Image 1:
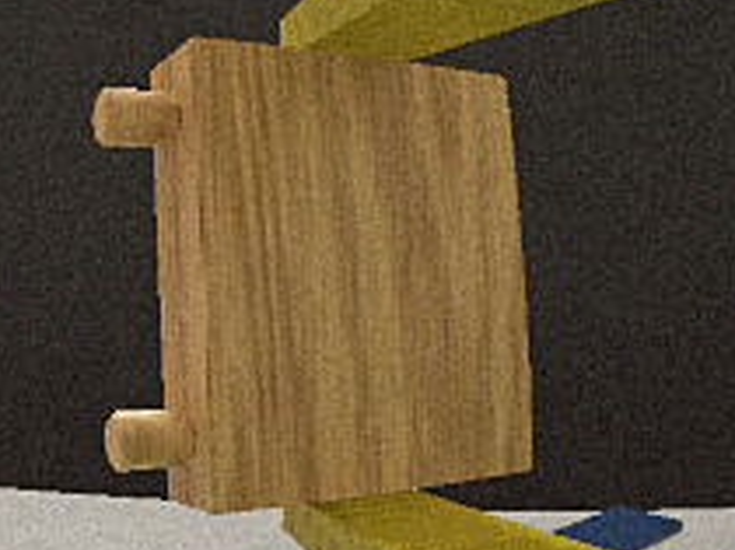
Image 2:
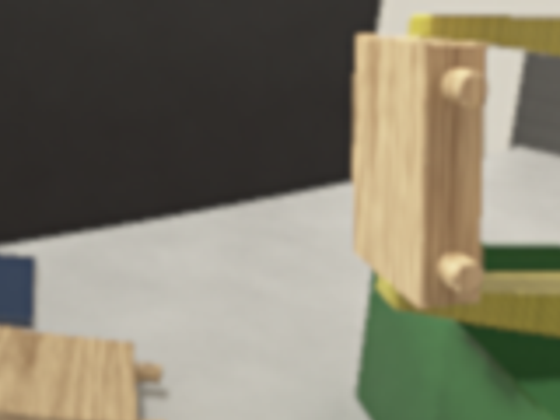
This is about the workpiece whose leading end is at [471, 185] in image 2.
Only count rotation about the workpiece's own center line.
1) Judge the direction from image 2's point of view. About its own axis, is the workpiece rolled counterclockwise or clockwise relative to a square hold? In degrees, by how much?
counterclockwise, 6°
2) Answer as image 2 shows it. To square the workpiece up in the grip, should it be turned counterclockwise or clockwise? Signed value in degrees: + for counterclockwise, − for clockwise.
-6
